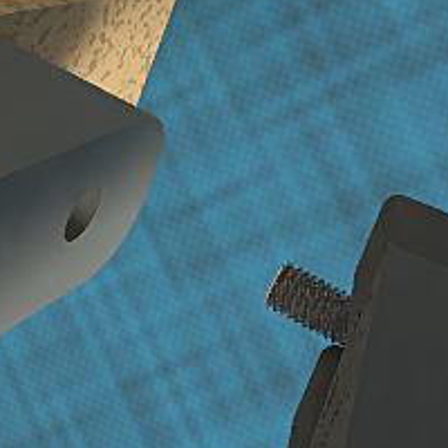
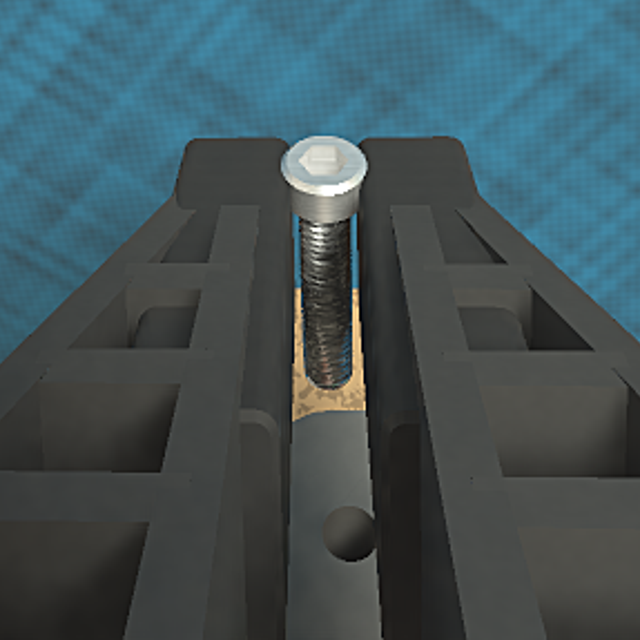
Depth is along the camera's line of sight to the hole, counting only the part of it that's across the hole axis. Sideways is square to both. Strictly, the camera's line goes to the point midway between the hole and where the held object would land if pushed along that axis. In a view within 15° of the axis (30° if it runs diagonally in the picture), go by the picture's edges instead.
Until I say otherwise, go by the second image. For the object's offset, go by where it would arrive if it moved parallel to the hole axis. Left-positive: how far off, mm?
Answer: 2 mm
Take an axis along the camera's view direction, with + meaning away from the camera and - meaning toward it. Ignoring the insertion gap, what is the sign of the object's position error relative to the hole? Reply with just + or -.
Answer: +
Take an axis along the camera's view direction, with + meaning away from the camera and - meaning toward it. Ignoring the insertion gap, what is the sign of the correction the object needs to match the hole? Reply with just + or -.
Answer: -
